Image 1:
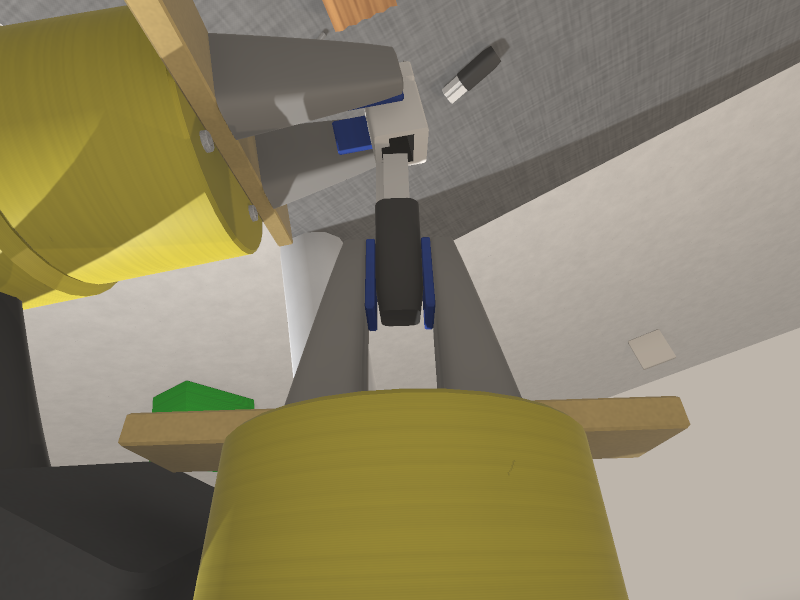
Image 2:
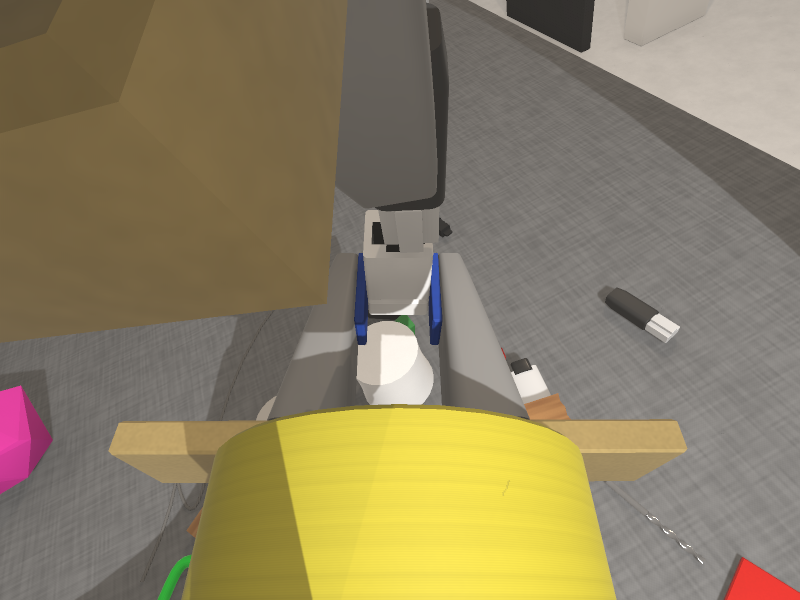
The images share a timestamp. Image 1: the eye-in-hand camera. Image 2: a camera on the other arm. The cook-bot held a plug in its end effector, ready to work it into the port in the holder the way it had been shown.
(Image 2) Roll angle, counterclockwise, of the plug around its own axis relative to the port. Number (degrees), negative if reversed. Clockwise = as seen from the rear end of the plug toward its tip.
-0.3
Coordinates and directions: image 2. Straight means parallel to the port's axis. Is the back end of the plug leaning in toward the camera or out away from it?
toward
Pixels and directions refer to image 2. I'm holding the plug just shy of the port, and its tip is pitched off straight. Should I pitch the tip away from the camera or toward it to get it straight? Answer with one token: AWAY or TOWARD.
TOWARD
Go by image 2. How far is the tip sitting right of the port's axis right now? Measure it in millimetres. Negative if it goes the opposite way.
2.9
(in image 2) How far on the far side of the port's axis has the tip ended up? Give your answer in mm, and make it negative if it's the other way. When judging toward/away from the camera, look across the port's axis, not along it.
-2.3
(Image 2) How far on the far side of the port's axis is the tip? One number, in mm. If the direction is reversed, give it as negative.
-2.3
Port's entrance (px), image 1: (401, 150)
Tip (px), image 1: (395, 167)
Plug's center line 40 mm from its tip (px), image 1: (399, 297)
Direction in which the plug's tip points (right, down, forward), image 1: [-0.03, -0.92, 0.38]
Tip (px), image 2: (411, 231)
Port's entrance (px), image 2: (398, 232)
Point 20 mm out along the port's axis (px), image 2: (397, 159)
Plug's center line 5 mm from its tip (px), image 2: (410, 218)
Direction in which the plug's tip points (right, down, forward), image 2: [0.07, 0.41, 0.91]
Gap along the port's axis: 3.0 mm
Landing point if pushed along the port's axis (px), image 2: (411, 240)
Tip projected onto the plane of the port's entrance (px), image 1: (393, 158)
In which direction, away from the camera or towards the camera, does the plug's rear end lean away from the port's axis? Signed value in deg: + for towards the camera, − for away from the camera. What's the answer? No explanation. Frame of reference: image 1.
5.5
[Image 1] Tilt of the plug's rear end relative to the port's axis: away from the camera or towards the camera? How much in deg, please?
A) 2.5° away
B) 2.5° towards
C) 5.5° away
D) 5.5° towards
D
